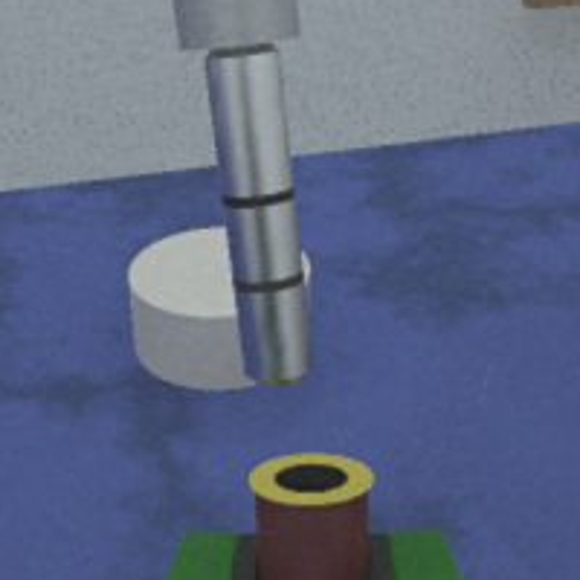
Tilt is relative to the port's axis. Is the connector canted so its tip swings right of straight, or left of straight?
Right
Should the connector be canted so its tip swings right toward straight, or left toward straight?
Left
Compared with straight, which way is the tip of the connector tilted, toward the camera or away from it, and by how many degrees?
Away from the camera, 3°
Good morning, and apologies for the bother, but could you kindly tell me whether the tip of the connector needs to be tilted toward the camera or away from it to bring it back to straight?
Toward
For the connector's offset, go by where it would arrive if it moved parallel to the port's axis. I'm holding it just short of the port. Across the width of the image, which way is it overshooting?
To the left.
